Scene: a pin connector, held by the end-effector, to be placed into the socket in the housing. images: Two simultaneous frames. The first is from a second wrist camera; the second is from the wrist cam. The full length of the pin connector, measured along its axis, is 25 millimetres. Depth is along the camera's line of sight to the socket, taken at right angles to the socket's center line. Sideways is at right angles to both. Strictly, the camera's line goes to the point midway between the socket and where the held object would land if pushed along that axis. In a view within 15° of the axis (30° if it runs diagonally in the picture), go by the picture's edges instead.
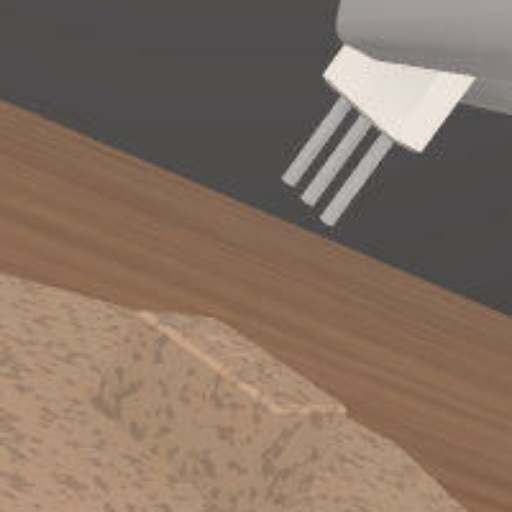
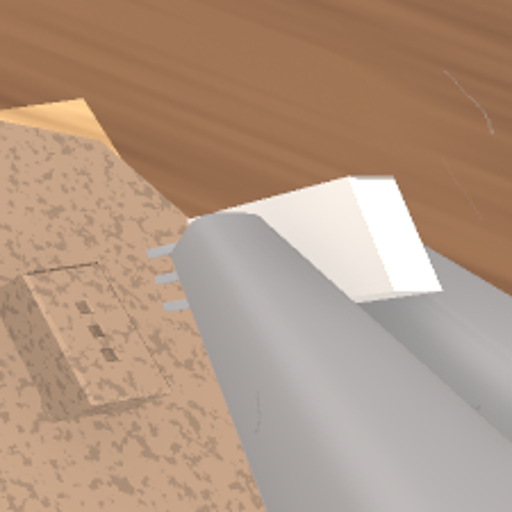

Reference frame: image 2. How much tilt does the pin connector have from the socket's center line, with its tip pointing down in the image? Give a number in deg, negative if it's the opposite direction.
-11
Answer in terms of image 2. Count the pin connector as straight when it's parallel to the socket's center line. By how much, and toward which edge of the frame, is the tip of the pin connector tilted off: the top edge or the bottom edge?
11° toward the top edge
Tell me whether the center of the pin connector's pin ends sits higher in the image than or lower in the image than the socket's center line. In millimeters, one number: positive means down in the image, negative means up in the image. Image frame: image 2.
-1
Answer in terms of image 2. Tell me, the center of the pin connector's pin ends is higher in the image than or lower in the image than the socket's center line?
higher
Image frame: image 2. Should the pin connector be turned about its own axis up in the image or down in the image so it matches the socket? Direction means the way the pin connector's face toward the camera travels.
down
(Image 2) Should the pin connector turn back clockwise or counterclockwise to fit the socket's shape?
counterclockwise
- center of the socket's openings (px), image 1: (244, 357)
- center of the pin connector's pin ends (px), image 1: (306, 201)
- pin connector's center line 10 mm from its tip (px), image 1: (387, 90)
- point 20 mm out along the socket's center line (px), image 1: (368, 108)
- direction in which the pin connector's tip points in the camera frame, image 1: [-0.59, 0.80, 0.11]
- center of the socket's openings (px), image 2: (96, 329)
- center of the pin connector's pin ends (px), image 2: (159, 280)
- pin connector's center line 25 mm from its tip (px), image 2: (396, 231)
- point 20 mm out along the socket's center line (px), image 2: (221, 263)
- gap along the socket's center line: 12 mm
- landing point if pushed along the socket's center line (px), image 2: (90, 318)
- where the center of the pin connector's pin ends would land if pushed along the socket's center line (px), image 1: (233, 349)
